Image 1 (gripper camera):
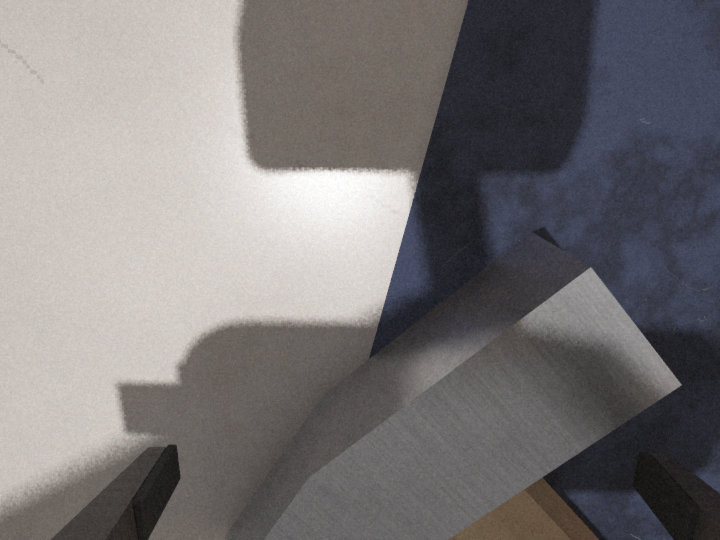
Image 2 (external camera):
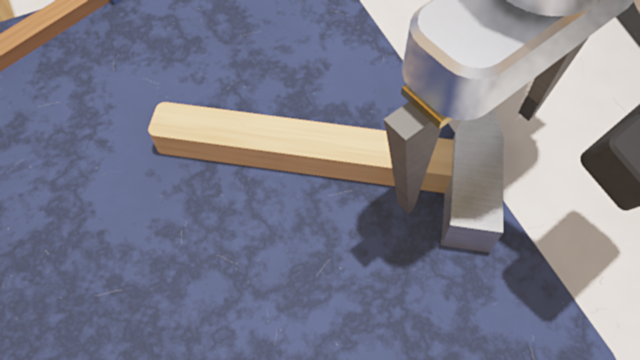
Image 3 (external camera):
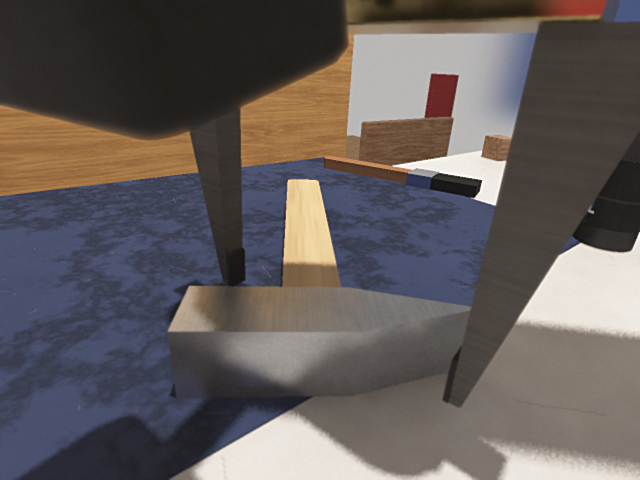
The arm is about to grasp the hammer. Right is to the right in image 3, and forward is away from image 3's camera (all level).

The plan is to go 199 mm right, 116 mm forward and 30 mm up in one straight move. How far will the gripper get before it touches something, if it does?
About 21 mm
